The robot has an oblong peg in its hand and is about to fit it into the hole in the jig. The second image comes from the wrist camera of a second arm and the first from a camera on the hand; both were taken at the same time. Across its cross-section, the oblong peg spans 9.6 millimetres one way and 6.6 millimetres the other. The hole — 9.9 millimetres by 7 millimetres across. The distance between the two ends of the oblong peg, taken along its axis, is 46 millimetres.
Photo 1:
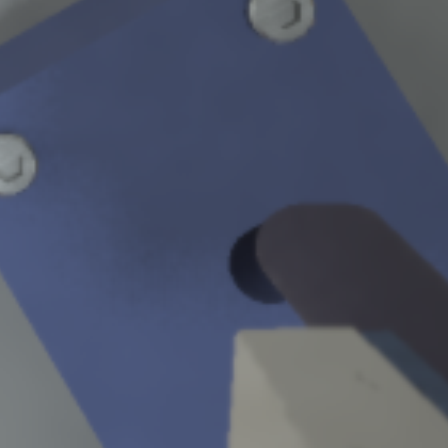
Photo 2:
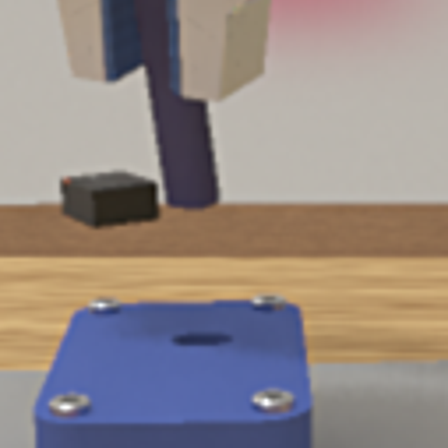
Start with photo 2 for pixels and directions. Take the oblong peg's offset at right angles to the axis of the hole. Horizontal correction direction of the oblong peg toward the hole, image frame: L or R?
R

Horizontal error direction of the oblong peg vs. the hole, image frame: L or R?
L

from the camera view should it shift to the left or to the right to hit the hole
to the right

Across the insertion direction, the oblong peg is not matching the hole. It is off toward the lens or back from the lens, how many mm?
Back from the lens, 8.3 mm.

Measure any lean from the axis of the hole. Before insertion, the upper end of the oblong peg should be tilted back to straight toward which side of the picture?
Right

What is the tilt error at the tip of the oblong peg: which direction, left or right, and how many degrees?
Right, 5.9°

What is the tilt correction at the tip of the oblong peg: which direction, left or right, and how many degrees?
Left, 5.9°

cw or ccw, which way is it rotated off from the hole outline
cw

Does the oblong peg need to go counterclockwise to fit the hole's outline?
Yes

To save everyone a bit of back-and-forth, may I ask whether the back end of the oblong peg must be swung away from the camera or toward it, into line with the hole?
Away

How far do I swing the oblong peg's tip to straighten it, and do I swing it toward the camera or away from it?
10.4°, toward the camera
